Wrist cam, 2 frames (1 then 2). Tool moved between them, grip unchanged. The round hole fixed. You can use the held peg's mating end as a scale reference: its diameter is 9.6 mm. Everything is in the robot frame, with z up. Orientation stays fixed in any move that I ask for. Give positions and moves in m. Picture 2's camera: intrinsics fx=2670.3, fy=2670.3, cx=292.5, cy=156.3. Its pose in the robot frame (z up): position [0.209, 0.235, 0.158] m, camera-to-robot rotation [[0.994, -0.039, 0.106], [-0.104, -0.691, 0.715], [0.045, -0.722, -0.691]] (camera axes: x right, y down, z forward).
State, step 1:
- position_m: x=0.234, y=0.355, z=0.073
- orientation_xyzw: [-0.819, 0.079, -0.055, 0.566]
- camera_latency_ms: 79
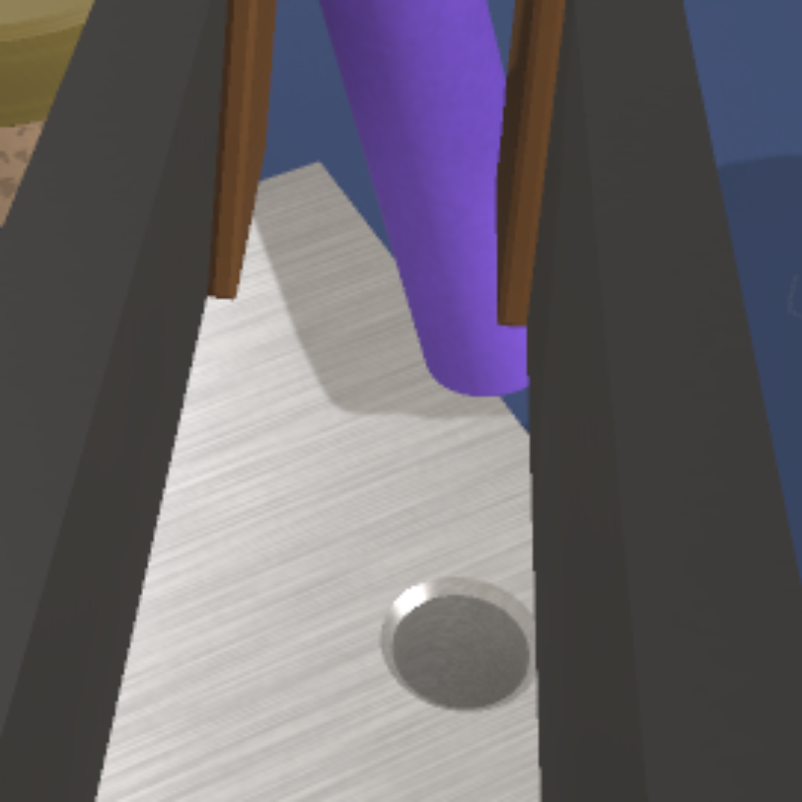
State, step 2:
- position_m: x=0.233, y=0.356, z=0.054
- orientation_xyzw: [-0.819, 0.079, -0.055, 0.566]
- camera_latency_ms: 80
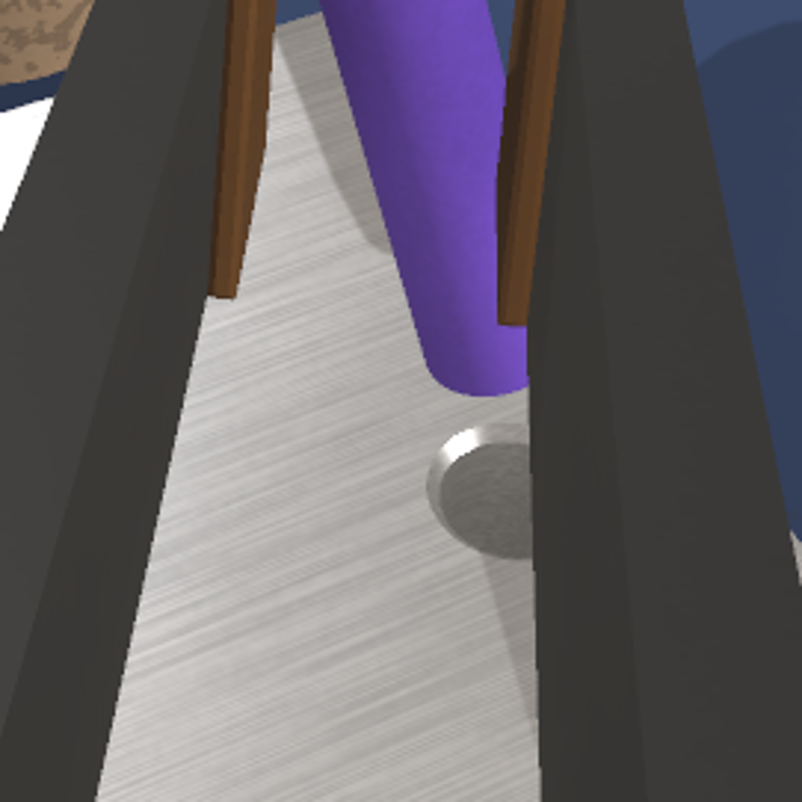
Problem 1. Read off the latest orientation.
[-0.819, 0.079, -0.055, 0.566]
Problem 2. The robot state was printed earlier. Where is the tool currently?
x=0.233, y=0.356, z=0.054
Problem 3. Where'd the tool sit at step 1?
x=0.234, y=0.355, z=0.073
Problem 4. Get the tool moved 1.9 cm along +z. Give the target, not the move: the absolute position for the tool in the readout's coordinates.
x=0.233, y=0.356, z=0.073
